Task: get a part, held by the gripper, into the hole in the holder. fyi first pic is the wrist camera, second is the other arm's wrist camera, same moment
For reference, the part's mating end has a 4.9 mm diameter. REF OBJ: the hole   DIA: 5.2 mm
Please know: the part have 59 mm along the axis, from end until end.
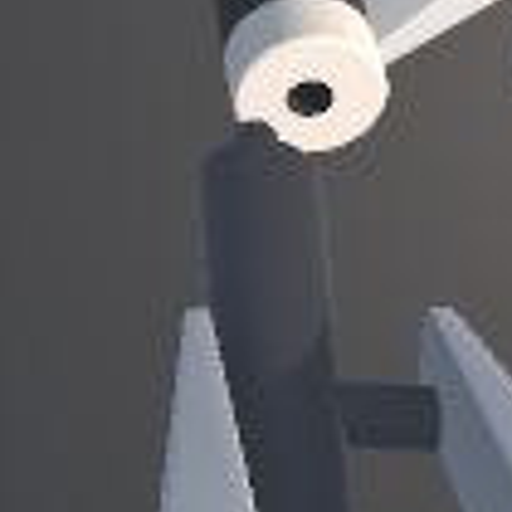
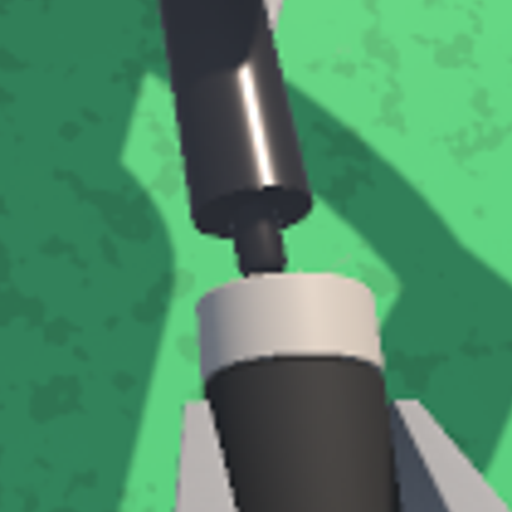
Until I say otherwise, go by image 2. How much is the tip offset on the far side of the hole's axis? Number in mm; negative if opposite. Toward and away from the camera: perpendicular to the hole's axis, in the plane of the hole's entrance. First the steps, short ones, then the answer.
Image 2: tip at [264, 273], hole at [283, 299]
Image 1: tip at [253, 132], hole at [310, 98]
Let g be the gap along the axis, d the offset away from image 2's camera, and s the offset to the right in image 2
s ≈ -1.6 mm
In image 2 it looks 2.7 mm out along the axis: 0.95 g - 0.31 d = 2.7
In image 1 it looks -6.4 mm across the axis (right is positive): -0.9 d + 0.43 s = -6.4
Solving: g = 4.9 mm, d = 6.3 mm
So: 6.3

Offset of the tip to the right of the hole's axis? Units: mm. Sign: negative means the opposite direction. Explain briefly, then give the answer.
Tip at [264, 273], hole at [283, 299]
Gap along the axis ≈ 4.9 mm
Pushed straight in, it lands at [269, 321]
Its miss has a component of 16.8 px left
Scale that way ≈ 10.61 px/mm
Offset = 16.8 / 10.61 = 1.6 mm
So: -1.6

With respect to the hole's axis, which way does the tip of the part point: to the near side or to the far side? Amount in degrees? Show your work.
Tip at [264, 273]
30 mm back along its center line: [213, 16]
If it were straight, that would be at [238, 6]
The difference has a component of 5.9 px to the far side
At about 4.32 px/mm, that's 5.9 / 4.32 = 1.4 mm
Its rear end leans asin(1.4 / 30) = 3° that way, so its tip points to the near side
So: 3 degrees to the near side
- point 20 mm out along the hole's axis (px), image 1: [342, 235]
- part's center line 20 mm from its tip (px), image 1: [266, 287]
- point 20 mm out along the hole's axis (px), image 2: [263, 106]
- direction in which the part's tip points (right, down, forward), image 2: [0.08, 0.84, -0.54]
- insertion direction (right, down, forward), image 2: [0.01, 0.88, -0.48]
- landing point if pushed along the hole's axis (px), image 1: [248, 102]

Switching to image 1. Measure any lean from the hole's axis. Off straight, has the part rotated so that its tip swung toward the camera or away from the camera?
Toward the camera

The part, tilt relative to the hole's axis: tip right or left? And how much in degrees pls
4 degrees right

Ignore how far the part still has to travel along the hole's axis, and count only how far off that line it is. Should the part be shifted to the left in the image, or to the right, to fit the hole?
It should be shifted to the right.

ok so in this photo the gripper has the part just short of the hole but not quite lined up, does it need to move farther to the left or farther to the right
farther to the right
